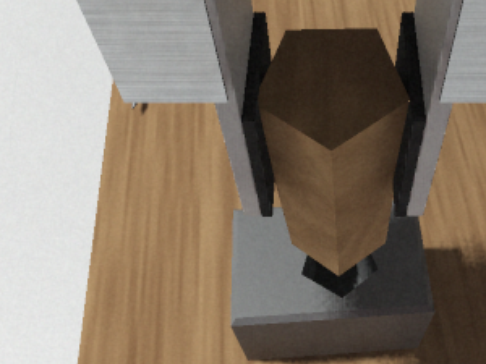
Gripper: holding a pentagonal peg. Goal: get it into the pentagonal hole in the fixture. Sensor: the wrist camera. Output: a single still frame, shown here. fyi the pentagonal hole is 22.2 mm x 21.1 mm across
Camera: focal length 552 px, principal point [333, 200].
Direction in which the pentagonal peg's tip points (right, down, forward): [0.03, 0.41, 0.91]
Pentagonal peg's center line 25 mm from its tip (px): [336, 181]
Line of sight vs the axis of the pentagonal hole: 24°
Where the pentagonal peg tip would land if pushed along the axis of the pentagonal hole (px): [337, 280]
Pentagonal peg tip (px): [338, 229]
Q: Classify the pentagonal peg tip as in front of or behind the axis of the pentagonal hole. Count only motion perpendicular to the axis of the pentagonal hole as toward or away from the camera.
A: In front
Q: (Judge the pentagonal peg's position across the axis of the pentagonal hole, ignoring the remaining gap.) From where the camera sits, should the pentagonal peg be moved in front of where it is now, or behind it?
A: behind
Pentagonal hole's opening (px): [339, 260]
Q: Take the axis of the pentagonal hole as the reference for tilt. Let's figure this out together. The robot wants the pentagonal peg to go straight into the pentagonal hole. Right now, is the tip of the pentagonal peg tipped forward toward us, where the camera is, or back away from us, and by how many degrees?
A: Back away from us, 6 degrees.
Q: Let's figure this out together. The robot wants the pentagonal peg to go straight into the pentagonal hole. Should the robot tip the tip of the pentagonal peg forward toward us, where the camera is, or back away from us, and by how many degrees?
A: Forward toward us, 6 degrees.
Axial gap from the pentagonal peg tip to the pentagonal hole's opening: 32 mm
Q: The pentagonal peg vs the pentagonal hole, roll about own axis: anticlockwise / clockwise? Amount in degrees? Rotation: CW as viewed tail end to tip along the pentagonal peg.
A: 4° clockwise
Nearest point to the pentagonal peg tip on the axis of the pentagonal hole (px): [340, 205]
